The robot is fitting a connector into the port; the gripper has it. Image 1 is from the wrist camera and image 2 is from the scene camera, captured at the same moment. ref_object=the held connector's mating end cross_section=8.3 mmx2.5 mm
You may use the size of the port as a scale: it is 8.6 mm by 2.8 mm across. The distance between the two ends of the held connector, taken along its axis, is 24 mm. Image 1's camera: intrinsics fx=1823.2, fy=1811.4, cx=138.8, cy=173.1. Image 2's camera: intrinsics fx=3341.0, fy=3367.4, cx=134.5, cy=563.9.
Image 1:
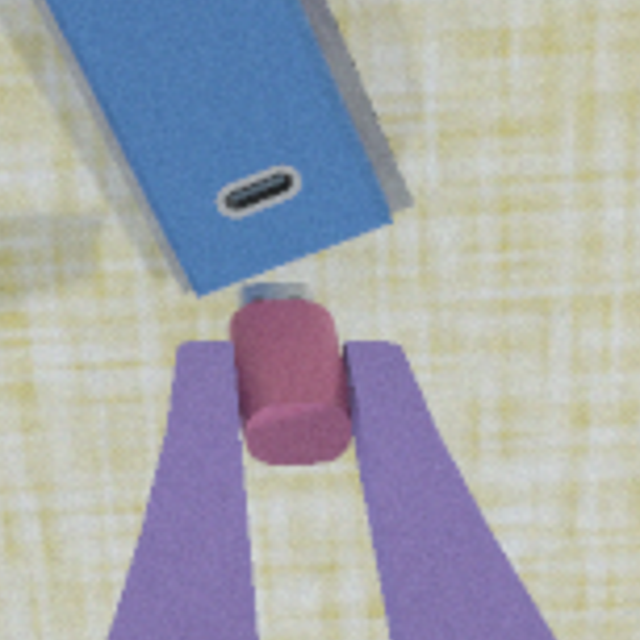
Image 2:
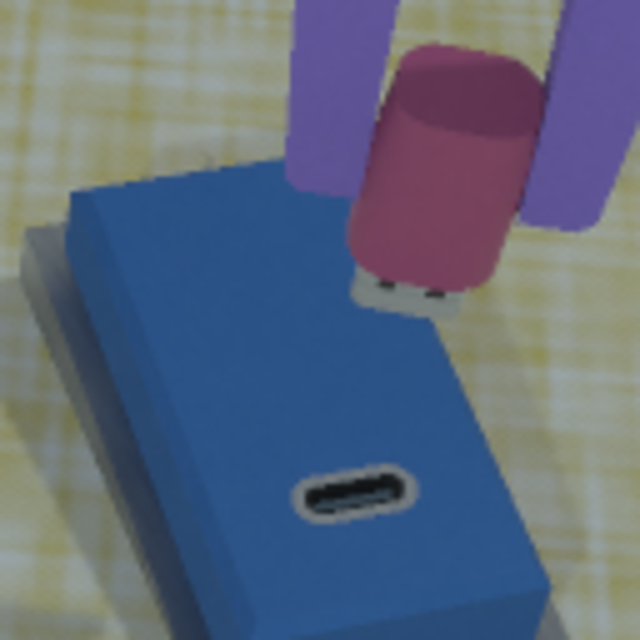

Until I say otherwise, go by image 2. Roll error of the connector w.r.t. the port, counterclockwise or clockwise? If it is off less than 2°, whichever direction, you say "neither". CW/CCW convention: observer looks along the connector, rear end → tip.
clockwise
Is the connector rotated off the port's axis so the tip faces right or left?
left
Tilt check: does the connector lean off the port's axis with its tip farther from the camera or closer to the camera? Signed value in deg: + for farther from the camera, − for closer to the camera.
4.0
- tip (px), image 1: (274, 291)
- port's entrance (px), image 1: (258, 191)
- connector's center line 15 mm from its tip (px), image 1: (288, 376)
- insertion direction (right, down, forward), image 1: [-0.01, -0.45, 0.89]
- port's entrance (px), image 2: (355, 494)
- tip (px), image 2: (404, 302)
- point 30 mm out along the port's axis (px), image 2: (418, 242)
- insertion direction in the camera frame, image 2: [-0.10, 0.59, 0.80]
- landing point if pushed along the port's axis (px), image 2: (355, 494)
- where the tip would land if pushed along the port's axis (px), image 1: (259, 191)
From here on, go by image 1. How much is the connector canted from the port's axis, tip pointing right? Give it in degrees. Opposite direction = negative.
-0.7
